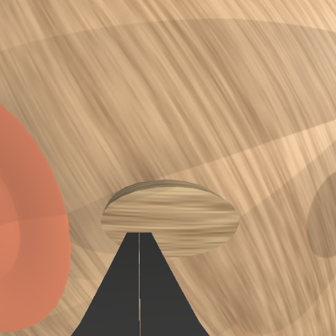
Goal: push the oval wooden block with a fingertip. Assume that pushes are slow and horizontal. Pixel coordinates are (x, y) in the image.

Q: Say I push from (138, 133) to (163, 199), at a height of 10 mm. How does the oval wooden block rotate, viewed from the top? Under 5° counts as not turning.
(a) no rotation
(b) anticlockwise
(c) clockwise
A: a
